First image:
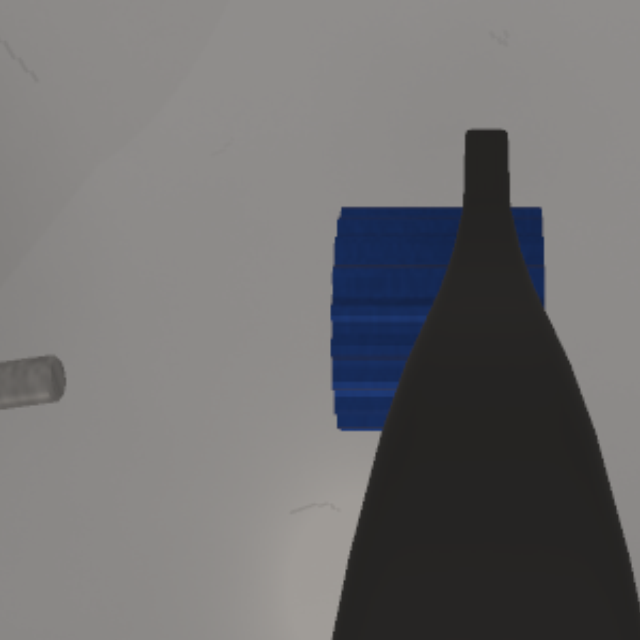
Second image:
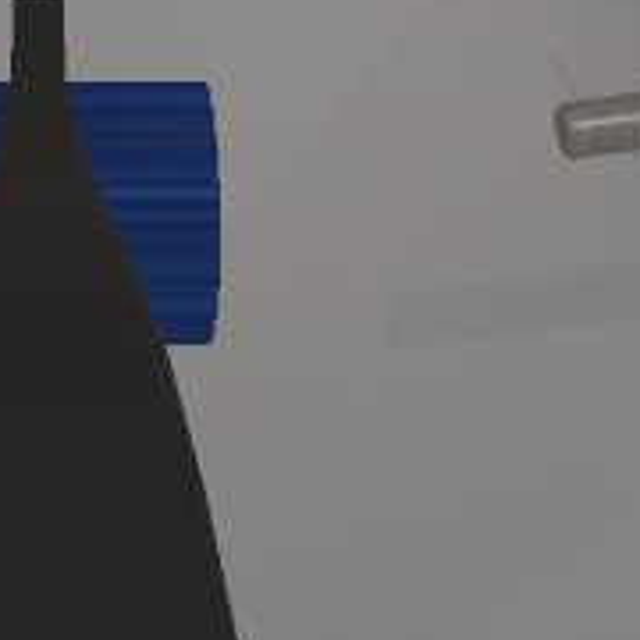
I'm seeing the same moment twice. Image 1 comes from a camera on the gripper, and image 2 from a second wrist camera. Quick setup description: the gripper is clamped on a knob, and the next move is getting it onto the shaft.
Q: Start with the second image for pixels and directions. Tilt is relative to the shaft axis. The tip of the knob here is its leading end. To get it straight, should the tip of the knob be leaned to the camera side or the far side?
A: Lean it 5° to the camera side.

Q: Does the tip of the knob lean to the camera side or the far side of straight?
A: It leans to the far side, by 5°.

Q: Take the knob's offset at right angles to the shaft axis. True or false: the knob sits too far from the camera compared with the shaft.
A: True

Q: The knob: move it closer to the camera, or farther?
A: Closer

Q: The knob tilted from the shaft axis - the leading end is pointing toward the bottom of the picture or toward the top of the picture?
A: down

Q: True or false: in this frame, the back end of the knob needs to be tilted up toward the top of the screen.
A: False

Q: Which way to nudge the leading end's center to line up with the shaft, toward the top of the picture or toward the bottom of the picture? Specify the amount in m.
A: 0.003 m up

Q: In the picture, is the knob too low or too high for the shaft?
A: It's too low in the picture.

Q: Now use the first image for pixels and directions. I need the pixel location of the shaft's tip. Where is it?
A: (58, 377)

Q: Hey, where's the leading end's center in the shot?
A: (341, 317)

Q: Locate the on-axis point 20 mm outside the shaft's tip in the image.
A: (233, 353)

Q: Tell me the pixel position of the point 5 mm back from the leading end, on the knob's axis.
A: (387, 317)

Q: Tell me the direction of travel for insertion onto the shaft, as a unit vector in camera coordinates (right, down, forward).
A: [-0.99, 0.15, 0.06]

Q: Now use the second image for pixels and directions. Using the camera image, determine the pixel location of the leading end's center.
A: (207, 212)

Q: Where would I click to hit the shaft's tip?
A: (561, 131)

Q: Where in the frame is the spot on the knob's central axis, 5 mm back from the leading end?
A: (153, 212)

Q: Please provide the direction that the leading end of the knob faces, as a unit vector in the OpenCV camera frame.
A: [1.00, 0.00, 0.00]

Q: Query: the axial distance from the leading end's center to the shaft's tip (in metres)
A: 0.033

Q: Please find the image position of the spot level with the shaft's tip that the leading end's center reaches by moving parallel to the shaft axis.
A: (564, 164)

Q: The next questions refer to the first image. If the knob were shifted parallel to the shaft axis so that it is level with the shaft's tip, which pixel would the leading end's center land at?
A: (49, 358)

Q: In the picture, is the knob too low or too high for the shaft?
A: It's too high in the picture.

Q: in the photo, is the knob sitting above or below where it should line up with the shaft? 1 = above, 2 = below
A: 1

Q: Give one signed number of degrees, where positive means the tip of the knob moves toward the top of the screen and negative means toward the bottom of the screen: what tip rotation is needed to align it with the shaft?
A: -8
